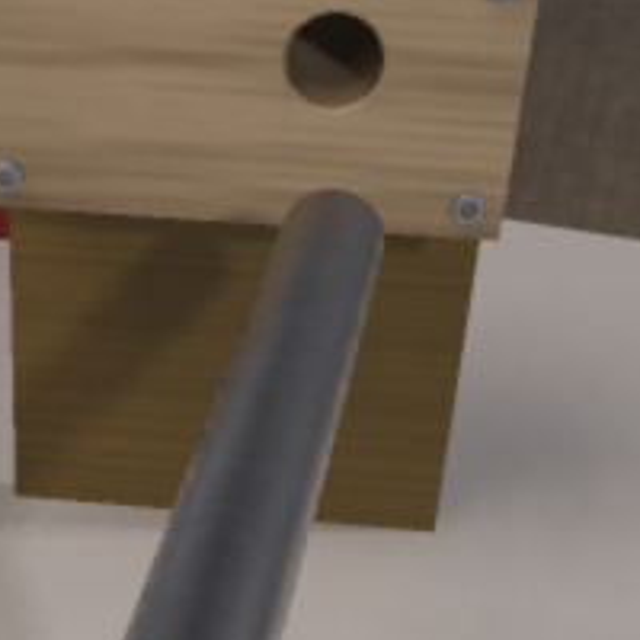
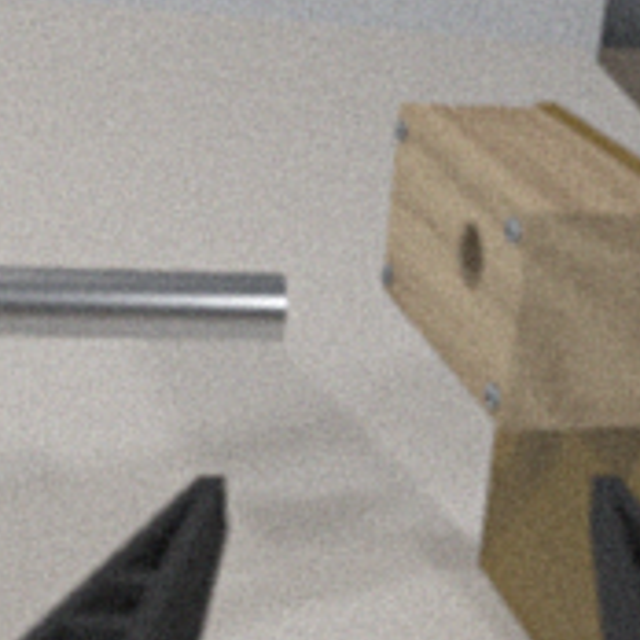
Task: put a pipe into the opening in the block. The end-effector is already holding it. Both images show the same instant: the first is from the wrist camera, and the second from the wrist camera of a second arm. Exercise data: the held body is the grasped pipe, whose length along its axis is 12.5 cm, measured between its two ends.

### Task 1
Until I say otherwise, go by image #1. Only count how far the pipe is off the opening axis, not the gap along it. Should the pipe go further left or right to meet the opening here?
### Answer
left

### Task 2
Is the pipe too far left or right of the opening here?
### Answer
right

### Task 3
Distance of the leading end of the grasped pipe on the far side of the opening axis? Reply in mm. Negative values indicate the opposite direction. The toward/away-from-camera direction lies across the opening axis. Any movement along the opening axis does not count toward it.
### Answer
9.7

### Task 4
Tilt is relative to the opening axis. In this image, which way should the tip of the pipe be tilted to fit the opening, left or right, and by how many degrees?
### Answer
Left, 7 degrees

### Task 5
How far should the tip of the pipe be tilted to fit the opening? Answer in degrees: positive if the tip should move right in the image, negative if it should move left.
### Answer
-7°

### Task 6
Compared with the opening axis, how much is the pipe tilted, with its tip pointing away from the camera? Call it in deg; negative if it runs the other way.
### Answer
0

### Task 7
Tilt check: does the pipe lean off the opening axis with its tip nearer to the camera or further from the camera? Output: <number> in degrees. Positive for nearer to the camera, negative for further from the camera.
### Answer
0
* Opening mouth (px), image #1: (334, 62)
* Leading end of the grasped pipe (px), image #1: (332, 237)
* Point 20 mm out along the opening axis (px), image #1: (331, 111)
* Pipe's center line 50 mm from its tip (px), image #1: (270, 430)
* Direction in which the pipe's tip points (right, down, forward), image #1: [0.23, -0.56, 0.80]
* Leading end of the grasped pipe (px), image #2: (282, 307)
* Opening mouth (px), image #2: (469, 258)
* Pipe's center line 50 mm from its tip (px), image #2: (27, 301)
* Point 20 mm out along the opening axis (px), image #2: (378, 259)
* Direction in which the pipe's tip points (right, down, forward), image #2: [0.97, 0.00, 0.25]
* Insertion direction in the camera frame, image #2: [0.93, -0.04, 0.35]
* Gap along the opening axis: 40.1 mm
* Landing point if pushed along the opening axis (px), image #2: (467, 304)
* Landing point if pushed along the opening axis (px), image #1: (337, 124)
